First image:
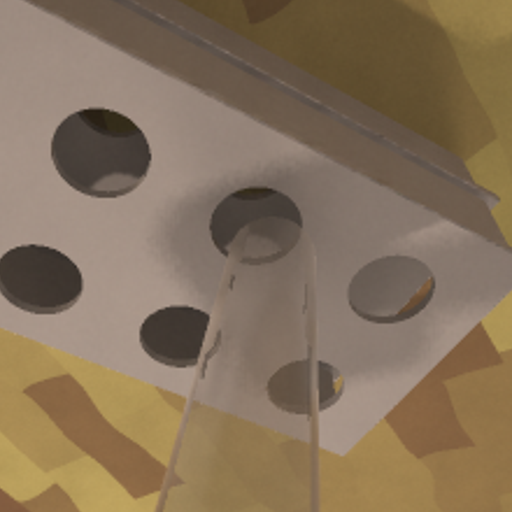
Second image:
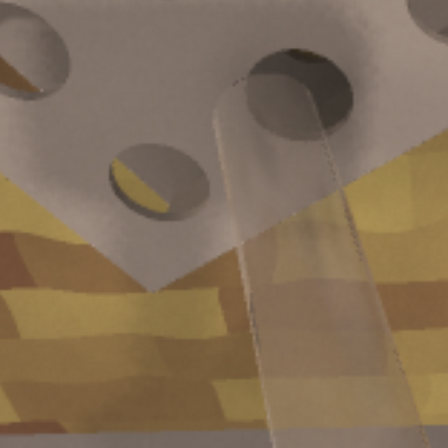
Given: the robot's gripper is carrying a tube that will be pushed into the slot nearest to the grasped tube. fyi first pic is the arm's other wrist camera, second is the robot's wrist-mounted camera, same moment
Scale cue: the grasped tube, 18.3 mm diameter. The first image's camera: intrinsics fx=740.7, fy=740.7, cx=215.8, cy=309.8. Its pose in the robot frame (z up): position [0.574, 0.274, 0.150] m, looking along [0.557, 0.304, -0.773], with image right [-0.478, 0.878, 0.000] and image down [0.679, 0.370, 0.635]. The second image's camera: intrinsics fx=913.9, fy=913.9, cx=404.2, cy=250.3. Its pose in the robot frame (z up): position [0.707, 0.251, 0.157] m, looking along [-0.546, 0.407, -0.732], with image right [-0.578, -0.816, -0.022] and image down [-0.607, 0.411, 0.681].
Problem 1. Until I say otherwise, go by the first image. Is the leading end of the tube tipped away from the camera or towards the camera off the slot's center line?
Away

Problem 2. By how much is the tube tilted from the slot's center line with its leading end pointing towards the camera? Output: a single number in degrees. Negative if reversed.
-15

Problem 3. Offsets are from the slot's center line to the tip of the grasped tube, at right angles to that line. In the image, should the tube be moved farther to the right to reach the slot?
No

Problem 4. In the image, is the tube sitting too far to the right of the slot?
Yes

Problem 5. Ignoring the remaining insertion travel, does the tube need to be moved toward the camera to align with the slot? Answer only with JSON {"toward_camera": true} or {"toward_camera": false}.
{"toward_camera": true}

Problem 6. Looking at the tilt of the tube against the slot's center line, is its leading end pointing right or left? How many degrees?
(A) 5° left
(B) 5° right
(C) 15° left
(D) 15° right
B

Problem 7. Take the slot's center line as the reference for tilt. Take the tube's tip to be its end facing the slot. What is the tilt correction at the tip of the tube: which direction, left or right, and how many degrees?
Left, 5°
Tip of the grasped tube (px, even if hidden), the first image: (272, 256)
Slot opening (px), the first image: (256, 227)
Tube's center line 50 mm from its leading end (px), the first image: (256, 374)
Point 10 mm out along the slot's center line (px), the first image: (258, 254)
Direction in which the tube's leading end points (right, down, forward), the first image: [0.12, -0.42, 0.90]
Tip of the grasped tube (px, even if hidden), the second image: (264, 114)
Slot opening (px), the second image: (299, 97)
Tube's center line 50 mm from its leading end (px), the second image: (316, 315)
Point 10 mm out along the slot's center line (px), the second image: (292, 129)
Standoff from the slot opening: 4 mm
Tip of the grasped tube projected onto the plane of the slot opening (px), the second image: (267, 101)
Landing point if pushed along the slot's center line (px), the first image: (271, 245)
